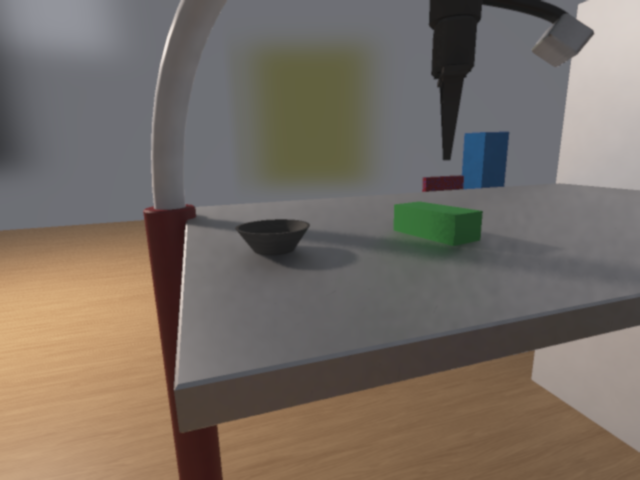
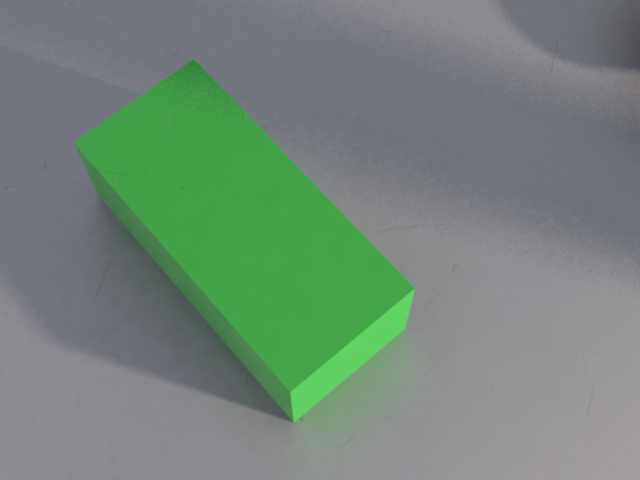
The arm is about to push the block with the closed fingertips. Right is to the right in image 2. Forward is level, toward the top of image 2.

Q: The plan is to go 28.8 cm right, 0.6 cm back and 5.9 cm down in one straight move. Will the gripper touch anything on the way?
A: No
